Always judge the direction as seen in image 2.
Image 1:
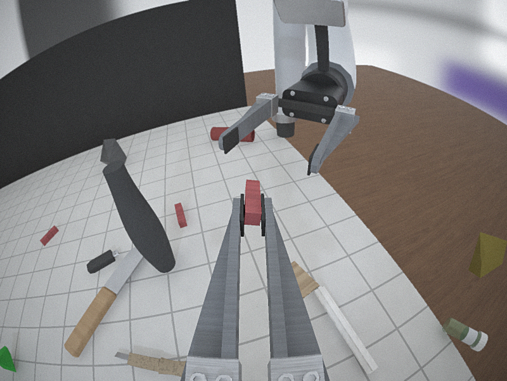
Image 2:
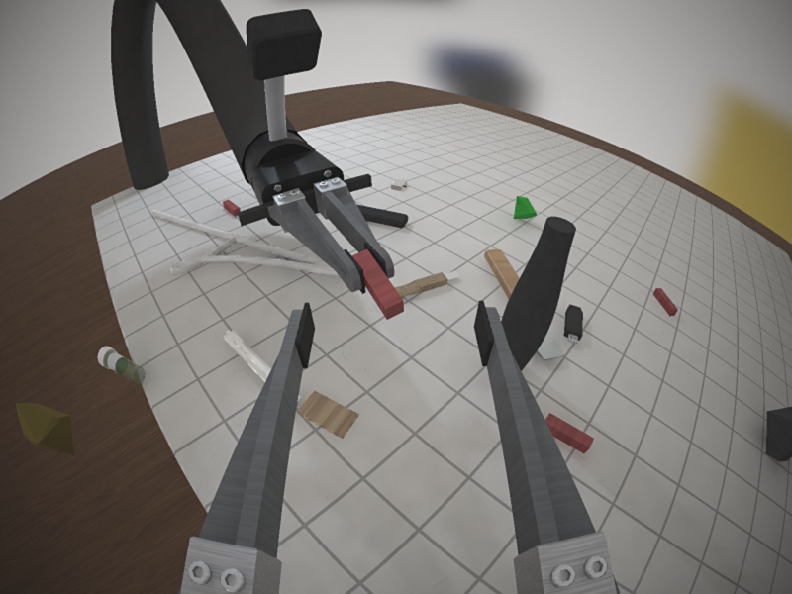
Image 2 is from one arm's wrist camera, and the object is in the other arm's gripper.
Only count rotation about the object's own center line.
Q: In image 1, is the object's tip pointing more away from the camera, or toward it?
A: away
